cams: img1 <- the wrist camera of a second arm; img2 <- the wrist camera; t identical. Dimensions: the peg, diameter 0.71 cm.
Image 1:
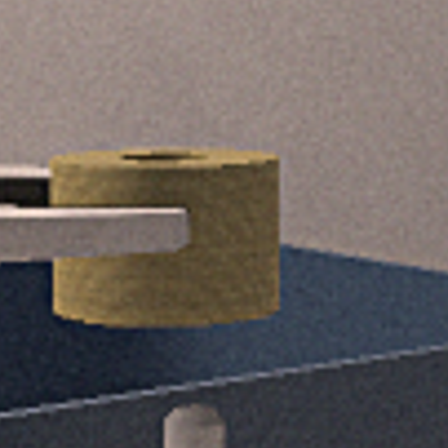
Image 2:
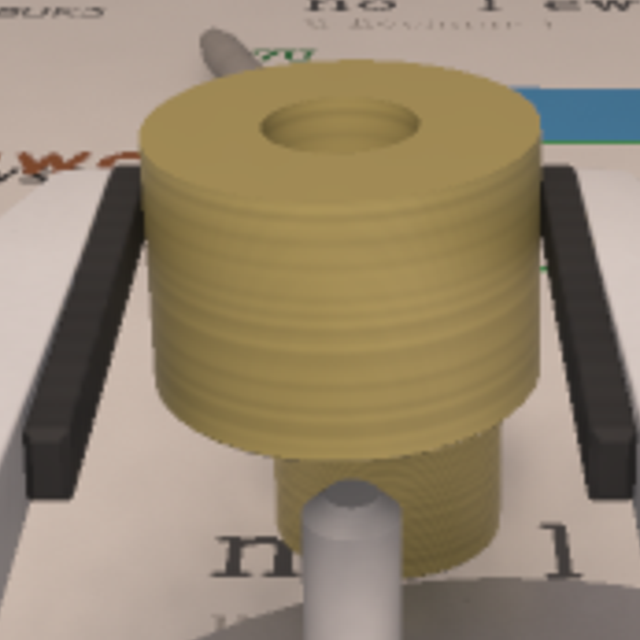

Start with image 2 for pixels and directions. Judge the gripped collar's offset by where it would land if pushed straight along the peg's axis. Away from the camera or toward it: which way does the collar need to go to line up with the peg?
away
